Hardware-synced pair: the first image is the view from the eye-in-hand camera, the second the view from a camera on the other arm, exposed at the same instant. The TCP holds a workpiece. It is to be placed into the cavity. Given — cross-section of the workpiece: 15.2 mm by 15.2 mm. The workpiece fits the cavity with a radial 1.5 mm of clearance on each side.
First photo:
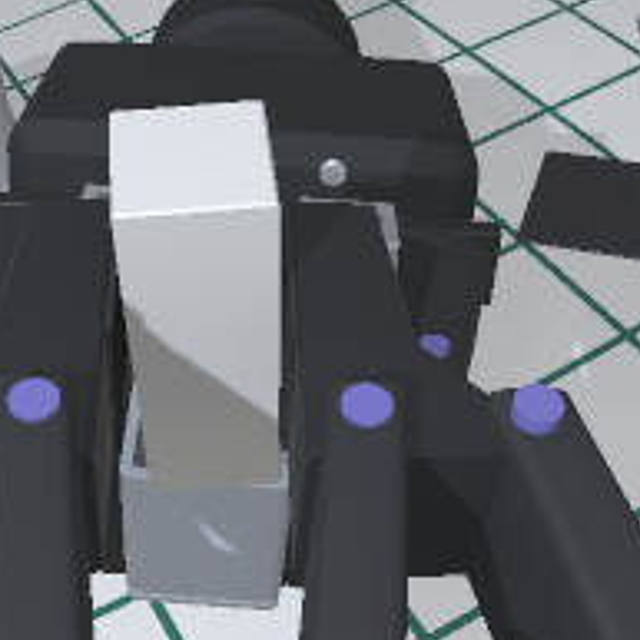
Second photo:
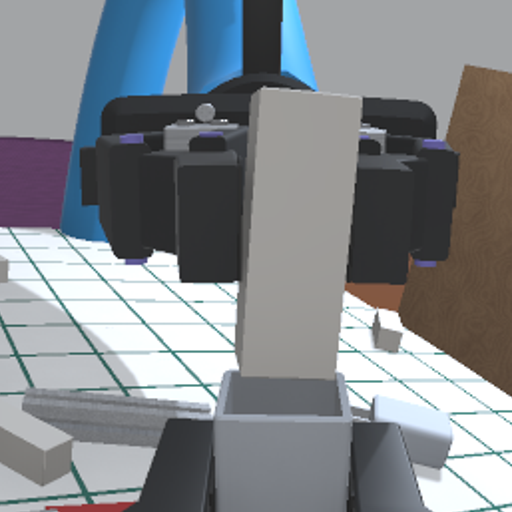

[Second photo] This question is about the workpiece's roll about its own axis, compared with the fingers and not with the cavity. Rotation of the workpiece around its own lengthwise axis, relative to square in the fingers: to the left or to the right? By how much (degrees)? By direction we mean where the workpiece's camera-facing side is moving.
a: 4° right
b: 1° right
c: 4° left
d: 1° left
a
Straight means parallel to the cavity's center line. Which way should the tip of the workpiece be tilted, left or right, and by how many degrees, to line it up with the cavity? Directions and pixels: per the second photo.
Right, 3 degrees
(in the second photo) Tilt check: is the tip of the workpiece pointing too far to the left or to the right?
left
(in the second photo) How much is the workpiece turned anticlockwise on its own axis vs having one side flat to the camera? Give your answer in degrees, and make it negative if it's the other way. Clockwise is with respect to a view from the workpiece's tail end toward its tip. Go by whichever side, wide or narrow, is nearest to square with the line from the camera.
9
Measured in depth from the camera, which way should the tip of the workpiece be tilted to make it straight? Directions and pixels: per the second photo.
Away from the camera
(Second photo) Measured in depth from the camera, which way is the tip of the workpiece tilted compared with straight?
Toward the camera
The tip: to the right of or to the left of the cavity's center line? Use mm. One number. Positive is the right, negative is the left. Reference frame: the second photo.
-0.3
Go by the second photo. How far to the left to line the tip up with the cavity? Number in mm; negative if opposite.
-0.3
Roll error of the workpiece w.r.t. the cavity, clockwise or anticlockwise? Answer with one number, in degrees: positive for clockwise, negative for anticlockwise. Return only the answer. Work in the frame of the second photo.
-8
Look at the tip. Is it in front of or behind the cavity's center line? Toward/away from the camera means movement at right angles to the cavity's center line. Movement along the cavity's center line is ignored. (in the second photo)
behind
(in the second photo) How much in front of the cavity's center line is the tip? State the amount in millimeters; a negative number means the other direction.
-5.7
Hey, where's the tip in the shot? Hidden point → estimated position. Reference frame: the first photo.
[212, 437]
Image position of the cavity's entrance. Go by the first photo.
[212, 414]
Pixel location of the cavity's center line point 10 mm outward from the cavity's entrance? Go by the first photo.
[214, 360]
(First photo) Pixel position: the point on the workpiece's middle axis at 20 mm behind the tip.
[204, 329]
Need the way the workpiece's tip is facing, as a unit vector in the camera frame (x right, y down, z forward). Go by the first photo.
[0.07, 0.69, 0.72]
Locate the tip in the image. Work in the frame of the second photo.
[282, 365]
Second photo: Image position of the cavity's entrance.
[283, 392]
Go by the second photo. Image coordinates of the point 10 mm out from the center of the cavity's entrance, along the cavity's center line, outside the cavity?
[284, 333]
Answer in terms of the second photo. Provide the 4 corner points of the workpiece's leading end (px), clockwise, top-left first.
[234, 351], [318, 354], [334, 381], [240, 378]
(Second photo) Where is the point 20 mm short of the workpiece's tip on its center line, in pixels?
[291, 248]
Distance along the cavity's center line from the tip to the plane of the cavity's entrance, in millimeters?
2.6 mm
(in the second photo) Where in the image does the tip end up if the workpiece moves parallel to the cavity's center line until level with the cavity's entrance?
[281, 379]
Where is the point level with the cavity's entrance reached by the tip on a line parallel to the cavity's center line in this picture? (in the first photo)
[211, 450]
